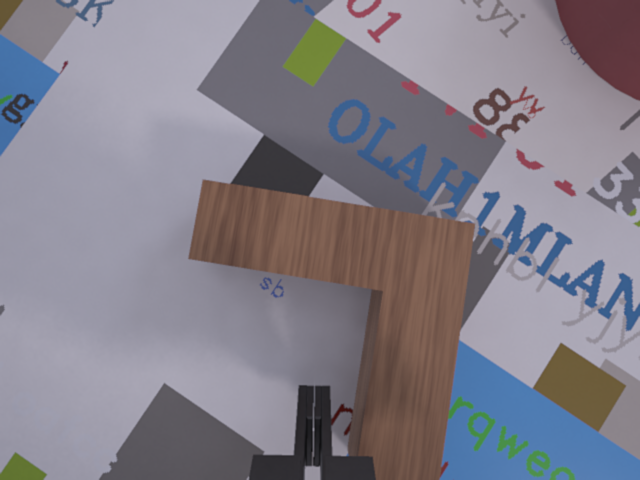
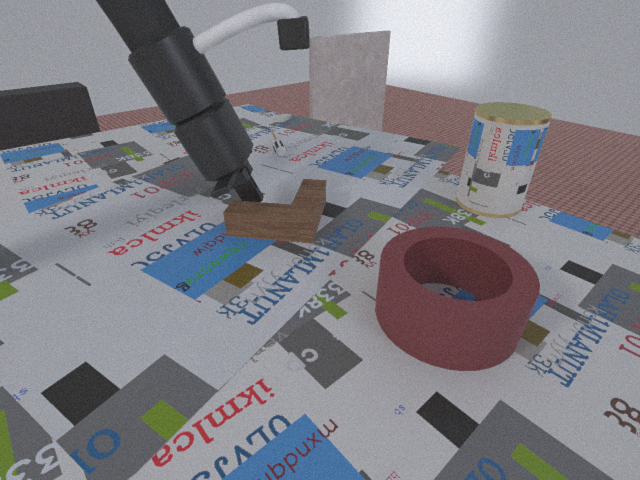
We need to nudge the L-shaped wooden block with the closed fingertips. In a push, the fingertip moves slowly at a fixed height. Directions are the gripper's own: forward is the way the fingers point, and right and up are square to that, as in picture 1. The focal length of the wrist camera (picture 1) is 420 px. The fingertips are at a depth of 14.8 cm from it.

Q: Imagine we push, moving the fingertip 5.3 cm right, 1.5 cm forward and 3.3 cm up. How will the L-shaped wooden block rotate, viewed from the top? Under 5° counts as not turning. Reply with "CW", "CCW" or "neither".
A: CCW

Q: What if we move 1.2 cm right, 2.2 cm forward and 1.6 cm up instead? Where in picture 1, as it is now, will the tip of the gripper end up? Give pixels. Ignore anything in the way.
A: (345, 334)
